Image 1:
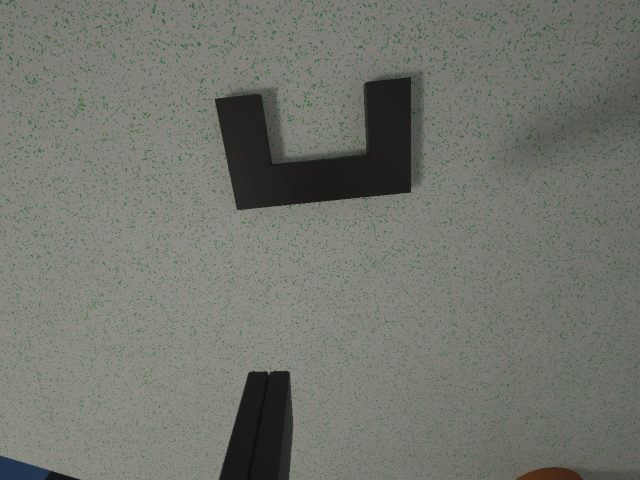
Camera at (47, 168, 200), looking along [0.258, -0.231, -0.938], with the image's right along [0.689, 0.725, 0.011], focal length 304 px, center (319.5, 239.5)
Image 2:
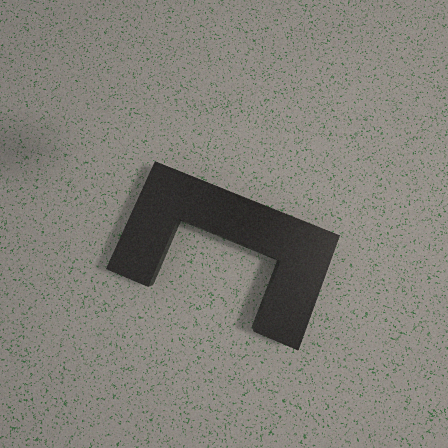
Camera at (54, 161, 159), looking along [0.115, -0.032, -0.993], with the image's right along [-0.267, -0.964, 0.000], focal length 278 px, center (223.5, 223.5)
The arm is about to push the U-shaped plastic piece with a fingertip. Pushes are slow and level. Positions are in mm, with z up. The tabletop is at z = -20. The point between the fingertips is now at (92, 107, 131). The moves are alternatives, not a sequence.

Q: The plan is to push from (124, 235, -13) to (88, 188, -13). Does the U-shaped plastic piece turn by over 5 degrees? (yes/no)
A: no

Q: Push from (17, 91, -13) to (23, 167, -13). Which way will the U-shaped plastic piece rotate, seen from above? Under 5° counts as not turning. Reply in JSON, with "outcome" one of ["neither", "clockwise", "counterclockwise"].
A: {"outcome": "clockwise"}

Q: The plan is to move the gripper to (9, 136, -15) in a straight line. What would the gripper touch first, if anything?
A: The U-shaped plastic piece

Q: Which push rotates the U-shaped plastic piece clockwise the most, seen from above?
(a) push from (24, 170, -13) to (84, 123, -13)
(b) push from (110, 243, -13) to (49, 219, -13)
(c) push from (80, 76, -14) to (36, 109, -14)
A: (c)

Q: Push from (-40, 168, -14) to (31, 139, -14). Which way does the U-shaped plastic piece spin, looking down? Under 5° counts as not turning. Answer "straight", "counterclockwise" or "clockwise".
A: counterclockwise

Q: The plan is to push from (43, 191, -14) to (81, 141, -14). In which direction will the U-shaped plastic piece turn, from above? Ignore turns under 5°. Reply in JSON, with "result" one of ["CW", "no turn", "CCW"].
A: {"result": "CW"}
